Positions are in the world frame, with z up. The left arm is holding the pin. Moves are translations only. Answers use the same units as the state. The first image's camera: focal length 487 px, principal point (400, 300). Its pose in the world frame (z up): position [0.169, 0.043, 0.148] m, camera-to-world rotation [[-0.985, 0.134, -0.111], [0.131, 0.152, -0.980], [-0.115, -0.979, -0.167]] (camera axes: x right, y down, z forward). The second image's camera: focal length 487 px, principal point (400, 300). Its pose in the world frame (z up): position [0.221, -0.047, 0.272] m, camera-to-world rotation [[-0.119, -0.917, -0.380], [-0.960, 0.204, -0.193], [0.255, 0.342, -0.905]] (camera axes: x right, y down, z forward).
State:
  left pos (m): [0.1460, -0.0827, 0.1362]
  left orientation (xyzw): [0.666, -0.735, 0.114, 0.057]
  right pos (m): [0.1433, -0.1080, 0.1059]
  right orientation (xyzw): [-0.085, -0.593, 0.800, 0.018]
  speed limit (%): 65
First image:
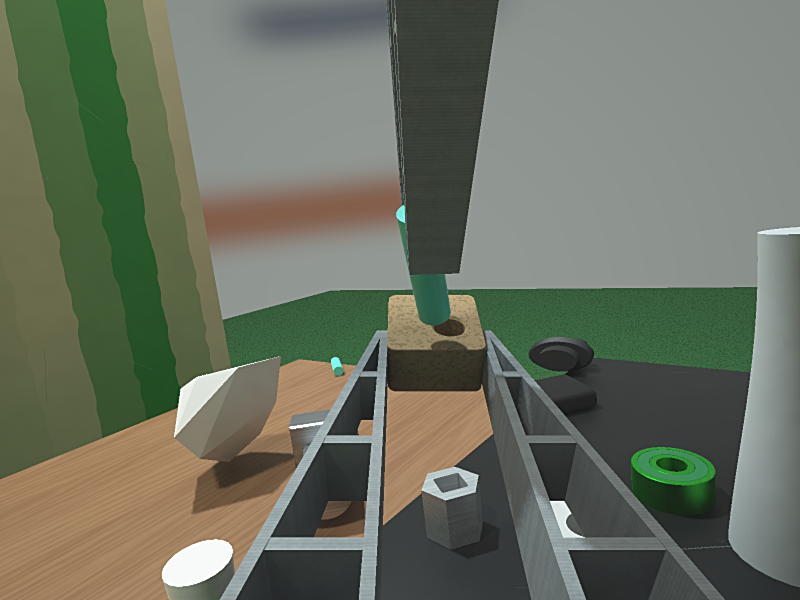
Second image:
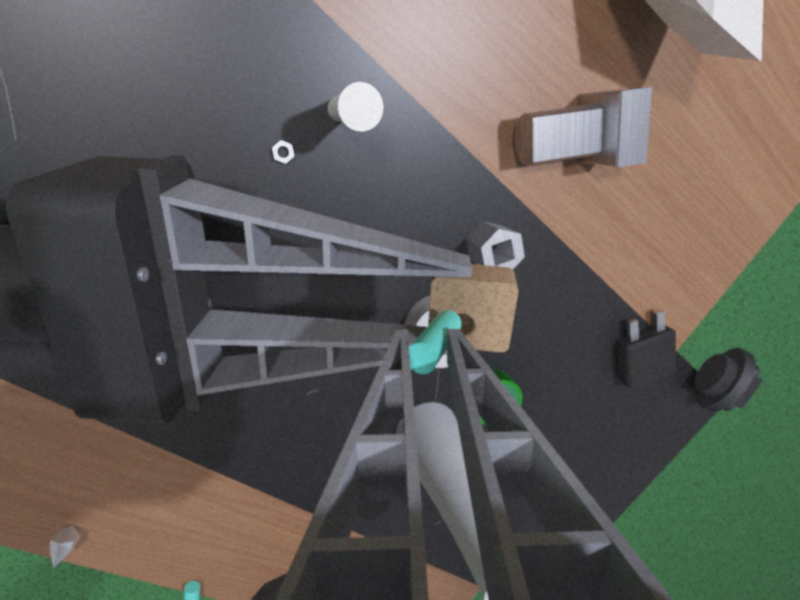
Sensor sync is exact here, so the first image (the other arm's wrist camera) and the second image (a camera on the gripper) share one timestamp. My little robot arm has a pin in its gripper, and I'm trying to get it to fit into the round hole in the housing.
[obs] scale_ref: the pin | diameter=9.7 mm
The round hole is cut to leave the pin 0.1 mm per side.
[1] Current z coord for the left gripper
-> 0.1362
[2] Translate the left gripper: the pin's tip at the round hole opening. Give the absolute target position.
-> [0.1404, -0.0895, 0.1302]
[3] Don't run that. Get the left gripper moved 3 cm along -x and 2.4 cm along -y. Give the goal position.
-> [0.1160, -0.1067, 0.1362]
